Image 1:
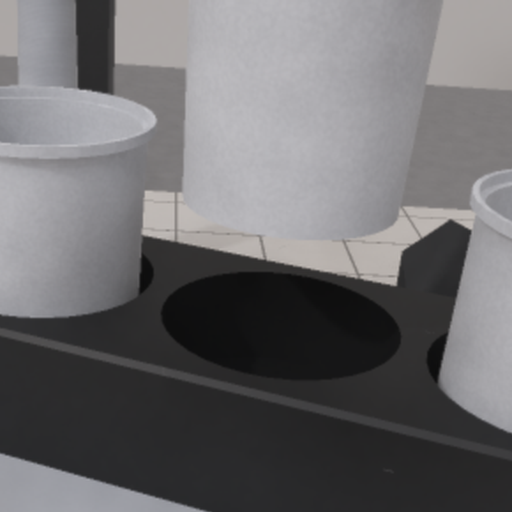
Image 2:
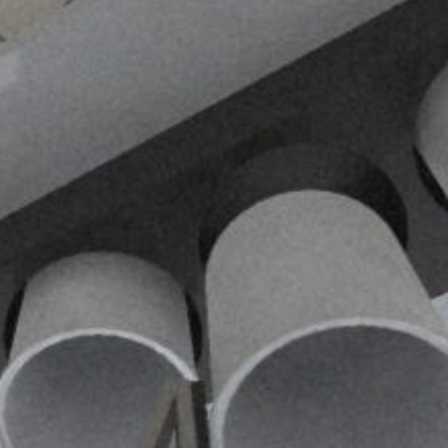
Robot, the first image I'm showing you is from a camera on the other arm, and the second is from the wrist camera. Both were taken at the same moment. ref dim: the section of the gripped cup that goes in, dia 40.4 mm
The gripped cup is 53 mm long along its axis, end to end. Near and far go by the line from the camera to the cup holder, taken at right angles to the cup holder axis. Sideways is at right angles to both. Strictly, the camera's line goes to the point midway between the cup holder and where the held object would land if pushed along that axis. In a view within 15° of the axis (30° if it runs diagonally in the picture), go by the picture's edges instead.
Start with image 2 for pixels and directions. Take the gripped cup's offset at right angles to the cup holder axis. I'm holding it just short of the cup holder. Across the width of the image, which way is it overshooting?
To the left.

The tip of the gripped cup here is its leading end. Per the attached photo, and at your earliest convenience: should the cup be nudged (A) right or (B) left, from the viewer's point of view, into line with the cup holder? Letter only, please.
A

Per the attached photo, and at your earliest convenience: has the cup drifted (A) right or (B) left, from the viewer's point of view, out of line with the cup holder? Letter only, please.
B

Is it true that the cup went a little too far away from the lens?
No

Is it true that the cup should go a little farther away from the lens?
Yes

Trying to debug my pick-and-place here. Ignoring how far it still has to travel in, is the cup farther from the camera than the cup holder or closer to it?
Closer
